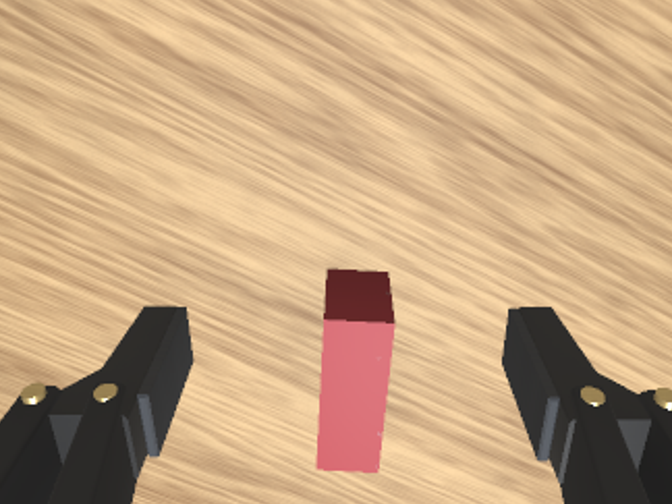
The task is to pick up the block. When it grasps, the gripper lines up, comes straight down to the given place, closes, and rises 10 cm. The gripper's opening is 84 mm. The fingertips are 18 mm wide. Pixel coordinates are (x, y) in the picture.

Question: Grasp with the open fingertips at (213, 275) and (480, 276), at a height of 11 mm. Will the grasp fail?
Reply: No.
